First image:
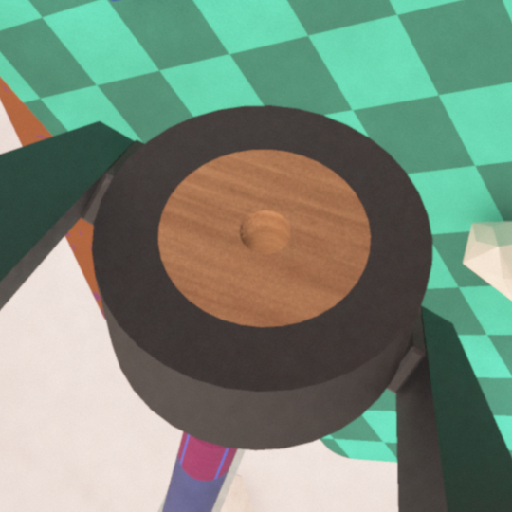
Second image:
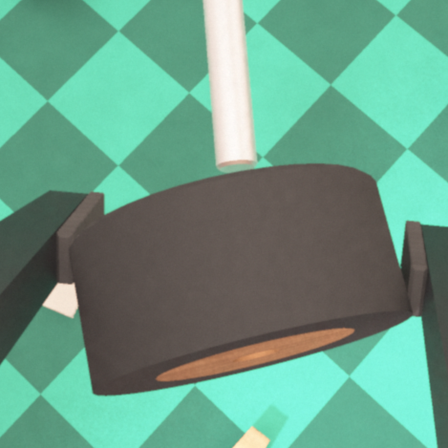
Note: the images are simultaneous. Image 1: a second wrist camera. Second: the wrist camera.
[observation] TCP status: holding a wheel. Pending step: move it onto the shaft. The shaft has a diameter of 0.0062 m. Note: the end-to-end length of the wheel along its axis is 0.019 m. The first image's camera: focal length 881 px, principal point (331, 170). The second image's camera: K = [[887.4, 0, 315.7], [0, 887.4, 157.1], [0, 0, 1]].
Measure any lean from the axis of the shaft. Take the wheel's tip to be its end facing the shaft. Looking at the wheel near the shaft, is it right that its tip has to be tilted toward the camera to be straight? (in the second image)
Yes
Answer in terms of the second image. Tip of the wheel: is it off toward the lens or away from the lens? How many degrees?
Away from the lens, 3°
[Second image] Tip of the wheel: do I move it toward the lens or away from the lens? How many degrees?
Toward the lens, 3°
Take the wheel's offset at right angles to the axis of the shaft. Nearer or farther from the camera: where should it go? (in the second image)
farther
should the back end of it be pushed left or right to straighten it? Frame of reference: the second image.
left
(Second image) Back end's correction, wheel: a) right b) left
b
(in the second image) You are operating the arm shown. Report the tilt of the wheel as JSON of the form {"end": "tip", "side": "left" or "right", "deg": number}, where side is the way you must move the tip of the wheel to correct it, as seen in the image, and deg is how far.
{"end": "tip", "side": "right", "deg": 8}
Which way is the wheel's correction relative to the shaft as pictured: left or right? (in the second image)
Right
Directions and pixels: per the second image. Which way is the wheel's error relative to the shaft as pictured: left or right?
Left
